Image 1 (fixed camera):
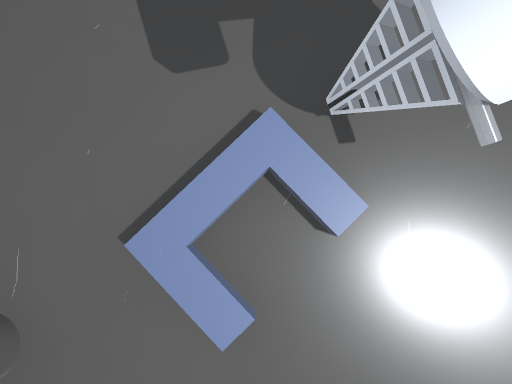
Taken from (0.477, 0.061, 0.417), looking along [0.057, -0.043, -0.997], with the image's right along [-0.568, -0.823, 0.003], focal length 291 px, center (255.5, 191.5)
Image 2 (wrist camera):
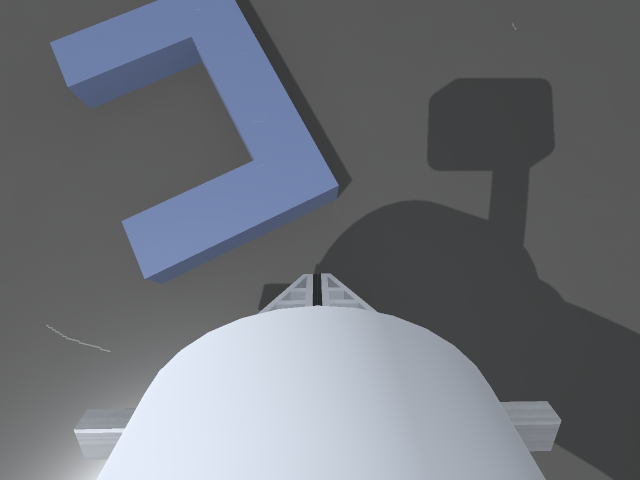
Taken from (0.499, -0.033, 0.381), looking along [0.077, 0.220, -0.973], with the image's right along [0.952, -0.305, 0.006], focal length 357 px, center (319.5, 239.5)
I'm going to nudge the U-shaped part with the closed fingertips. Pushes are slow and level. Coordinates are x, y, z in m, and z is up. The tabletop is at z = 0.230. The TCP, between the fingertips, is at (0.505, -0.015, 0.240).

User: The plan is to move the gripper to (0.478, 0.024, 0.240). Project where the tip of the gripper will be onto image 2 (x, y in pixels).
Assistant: (227, 207)

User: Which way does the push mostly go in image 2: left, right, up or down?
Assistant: left

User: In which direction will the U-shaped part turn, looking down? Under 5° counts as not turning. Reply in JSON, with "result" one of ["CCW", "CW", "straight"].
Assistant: {"result": "CW"}

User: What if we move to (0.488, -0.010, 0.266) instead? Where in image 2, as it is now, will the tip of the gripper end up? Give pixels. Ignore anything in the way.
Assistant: (263, 266)
